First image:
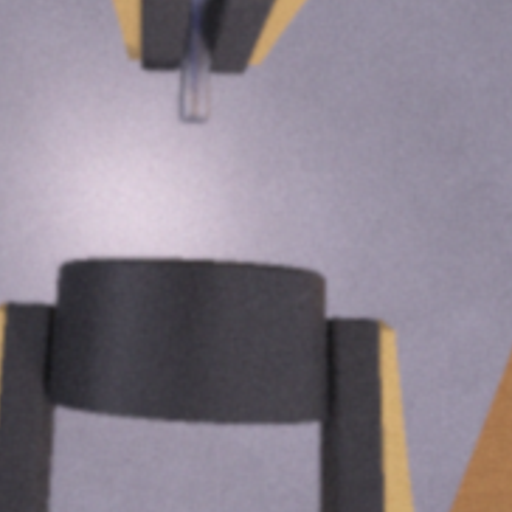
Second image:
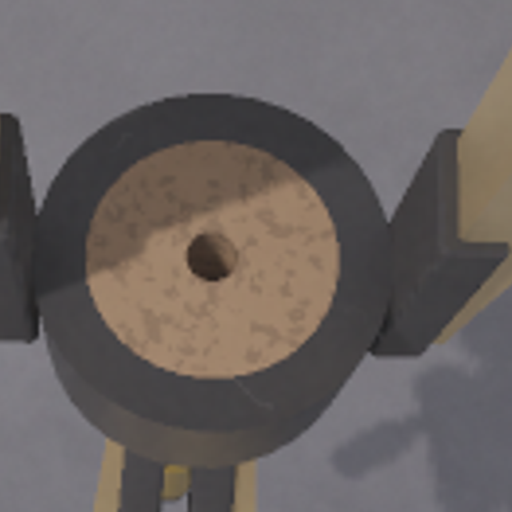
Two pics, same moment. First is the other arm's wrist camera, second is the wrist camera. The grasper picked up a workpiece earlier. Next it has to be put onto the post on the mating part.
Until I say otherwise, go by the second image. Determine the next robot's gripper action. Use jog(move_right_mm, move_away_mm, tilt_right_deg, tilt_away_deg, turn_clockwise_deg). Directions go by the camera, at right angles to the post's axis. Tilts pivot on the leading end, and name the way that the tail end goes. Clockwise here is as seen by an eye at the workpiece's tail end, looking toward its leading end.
jog(0.0, 0.0, 0, 0, 0)
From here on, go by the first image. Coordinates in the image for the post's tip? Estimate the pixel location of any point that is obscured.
(193, 119)
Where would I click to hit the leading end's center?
(189, 269)
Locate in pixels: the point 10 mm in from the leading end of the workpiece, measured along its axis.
(187, 337)
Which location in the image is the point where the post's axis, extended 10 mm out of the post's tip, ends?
(192, 181)
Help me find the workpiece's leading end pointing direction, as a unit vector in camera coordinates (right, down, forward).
[0.05, -0.97, 0.23]
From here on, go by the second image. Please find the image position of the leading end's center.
(200, 317)
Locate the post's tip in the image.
(189, 371)
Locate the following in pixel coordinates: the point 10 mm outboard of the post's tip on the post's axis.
(193, 350)
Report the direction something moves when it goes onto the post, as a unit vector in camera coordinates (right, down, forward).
[0.01, 0.21, 0.98]
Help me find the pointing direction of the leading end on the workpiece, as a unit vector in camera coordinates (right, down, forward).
[0.01, 0.21, 0.98]
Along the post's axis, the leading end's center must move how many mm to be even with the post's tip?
23.8 mm
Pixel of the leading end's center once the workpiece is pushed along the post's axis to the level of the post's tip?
(189, 371)
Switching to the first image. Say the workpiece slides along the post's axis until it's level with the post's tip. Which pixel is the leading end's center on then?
(193, 119)
